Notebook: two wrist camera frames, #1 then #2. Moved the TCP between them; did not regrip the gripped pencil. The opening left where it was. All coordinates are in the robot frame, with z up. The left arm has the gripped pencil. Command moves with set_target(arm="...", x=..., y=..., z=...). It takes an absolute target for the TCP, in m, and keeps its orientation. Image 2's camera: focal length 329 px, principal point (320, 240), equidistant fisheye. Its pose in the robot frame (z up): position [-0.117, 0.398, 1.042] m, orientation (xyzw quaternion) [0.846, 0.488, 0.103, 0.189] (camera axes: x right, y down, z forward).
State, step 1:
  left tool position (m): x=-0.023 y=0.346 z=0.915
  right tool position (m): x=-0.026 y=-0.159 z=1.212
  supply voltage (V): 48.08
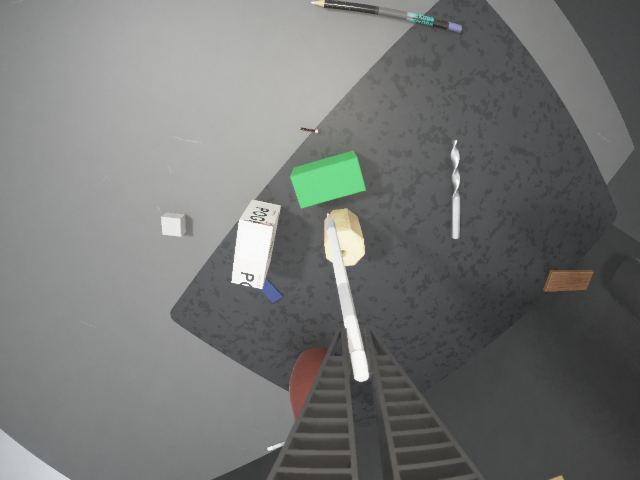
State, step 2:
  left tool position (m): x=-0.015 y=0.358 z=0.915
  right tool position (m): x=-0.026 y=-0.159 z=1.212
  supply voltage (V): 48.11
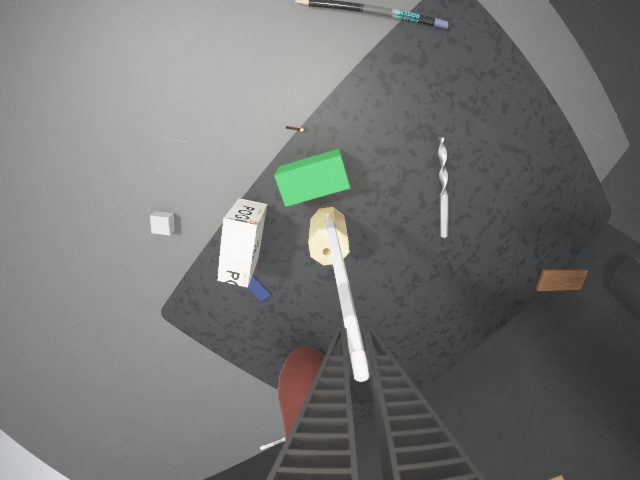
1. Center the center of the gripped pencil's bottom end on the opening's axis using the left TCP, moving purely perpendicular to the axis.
set_target(arm="left", x=0.021, y=0.336, z=0.915)
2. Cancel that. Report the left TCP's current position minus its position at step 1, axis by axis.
x=0.008 y=0.012 z=0.000
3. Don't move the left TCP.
set_target(arm="left", x=-0.015, y=0.358, z=0.915)
